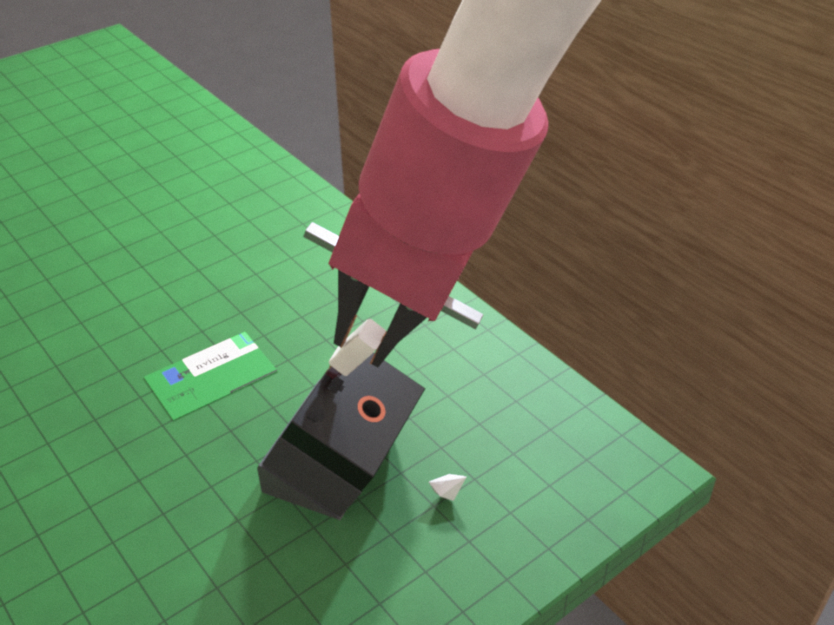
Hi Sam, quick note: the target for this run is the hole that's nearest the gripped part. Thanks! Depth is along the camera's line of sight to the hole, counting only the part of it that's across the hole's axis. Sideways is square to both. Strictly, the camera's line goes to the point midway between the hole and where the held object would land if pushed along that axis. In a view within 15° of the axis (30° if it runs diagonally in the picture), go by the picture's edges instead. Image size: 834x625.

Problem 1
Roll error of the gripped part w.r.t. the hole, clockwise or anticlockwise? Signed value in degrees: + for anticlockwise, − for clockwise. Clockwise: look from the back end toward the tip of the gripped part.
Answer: 2

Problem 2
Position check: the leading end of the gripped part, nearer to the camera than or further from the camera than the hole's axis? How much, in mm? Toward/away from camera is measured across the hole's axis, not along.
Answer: Further, 5.9 mm

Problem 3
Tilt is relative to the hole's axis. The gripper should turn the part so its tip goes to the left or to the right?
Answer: So the tip goes to the right.

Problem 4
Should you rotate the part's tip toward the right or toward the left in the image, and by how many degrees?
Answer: Toward the right, 8°

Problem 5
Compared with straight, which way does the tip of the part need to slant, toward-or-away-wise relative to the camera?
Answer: Toward the camera
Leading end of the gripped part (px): (332, 369)
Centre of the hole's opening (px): (335, 384)
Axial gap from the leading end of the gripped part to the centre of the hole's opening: 3.2 mm
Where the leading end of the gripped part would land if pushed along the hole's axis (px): (331, 372)
